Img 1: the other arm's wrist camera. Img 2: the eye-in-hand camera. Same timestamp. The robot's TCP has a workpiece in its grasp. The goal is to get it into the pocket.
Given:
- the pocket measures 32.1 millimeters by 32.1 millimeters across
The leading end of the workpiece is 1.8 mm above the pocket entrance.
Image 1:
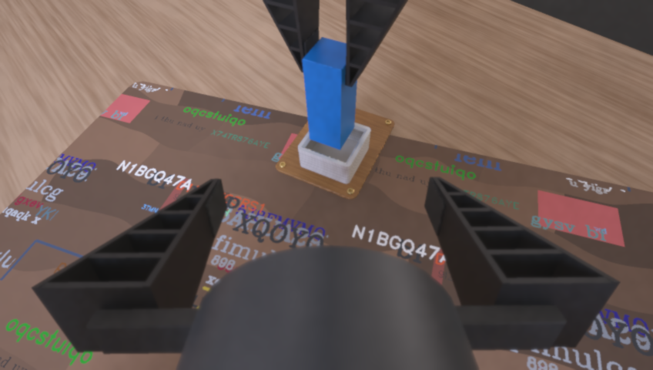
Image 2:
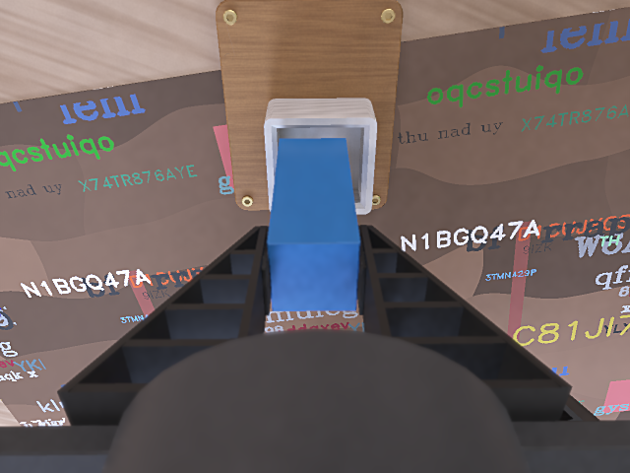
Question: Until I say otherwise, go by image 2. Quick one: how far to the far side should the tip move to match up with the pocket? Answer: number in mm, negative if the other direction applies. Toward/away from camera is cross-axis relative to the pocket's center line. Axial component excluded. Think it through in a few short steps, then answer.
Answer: Image 2: tip at (312, 167), pocket at (320, 169)
Image 1: tip at (332, 133), pocket at (334, 138)
Let g be the gap along the axis, d the offset away from image 2's camera, and s the offset to the right in image 2
s ≈ -2.9 mm
In image 2 it looks -0.7 mm out along the axis: 0.46 g + 0.89 d + 0.01 s = -0.7
In image 1 it looks 3.2 mm out along the axis: 0.68 g - 0.66 d - 0.31 s = 3.2
Solving: g = 1.8 mm, d = -1.7 mm
Final answer: +1.7
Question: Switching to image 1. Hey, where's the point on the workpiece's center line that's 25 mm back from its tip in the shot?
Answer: (331, 107)
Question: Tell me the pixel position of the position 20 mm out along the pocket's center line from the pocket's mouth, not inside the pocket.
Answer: (334, 117)
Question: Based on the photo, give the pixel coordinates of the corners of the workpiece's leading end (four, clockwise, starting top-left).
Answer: (324, 117), (354, 127), (340, 150), (309, 139)
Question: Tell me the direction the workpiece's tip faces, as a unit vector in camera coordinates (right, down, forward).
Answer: [0.02, 0.57, 0.82]
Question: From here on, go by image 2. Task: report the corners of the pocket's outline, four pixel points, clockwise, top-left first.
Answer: (276, 130), (364, 129), (360, 205), (280, 205)
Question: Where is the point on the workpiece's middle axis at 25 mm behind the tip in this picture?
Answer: (313, 202)
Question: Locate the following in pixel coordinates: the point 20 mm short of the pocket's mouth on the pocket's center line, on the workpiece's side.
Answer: (321, 196)
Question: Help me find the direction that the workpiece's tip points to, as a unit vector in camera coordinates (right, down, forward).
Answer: [-0.01, -0.57, 0.82]
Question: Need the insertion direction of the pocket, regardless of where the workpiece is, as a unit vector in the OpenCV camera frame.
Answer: [-0.01, -0.57, 0.82]
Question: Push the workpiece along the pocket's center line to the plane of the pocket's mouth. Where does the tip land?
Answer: (312, 165)
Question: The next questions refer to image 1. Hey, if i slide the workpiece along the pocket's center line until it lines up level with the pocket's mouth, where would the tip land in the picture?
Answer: (332, 135)
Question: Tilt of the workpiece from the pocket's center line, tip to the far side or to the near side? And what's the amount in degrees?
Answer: 0°
